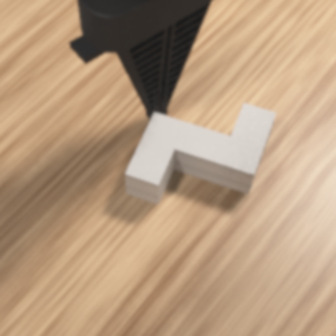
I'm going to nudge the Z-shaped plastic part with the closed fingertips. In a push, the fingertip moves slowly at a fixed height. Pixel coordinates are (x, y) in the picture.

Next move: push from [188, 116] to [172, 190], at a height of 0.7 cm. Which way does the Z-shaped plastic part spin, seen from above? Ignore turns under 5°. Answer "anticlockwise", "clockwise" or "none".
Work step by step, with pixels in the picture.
In the picture, it goes mostly down.
The center of mass is at [201, 153].
The push's line passes left of the center of mass.
Pushing down, left of the center of mass, turns it counterclockwise.
Answer: anticlockwise
